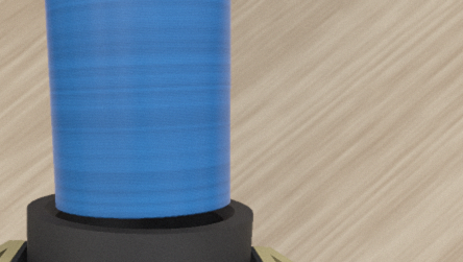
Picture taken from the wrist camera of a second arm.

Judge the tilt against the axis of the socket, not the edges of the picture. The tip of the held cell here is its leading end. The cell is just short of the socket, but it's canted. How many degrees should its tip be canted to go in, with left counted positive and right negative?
+3°

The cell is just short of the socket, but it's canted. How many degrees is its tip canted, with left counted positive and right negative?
-3°

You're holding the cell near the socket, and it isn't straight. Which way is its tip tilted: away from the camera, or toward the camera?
toward

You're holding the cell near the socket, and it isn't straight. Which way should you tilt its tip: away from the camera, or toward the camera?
away

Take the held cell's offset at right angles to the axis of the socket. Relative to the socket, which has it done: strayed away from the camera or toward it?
toward

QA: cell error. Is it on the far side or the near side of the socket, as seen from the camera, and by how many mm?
Near side, 5.9 mm
